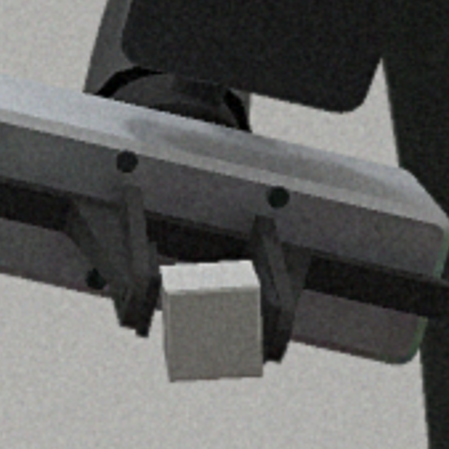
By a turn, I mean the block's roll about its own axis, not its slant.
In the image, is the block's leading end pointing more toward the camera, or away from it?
Toward
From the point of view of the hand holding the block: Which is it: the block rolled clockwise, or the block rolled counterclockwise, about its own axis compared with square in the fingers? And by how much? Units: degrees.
Clockwise, 17.0°
